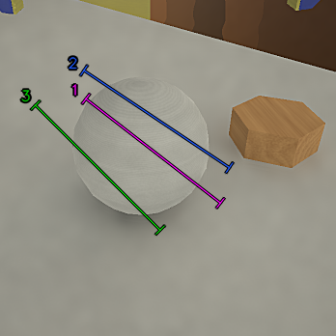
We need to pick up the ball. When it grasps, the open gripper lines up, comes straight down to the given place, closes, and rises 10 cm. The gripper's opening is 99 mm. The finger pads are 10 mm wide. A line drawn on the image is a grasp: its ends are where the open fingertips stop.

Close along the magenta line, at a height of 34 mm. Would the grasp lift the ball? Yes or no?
Yes
